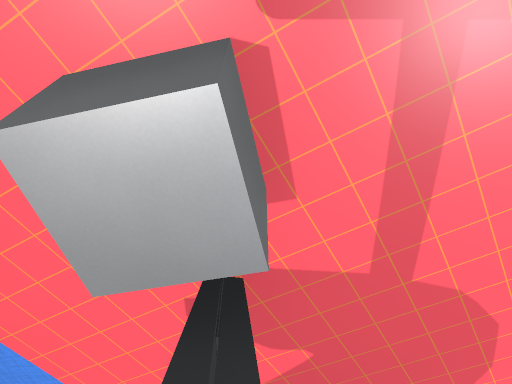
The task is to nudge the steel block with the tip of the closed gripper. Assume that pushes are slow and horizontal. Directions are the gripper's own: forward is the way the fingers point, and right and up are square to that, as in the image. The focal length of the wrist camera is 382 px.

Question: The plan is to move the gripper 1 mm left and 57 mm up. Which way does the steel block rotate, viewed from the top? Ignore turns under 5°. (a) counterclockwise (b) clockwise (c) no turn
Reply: a
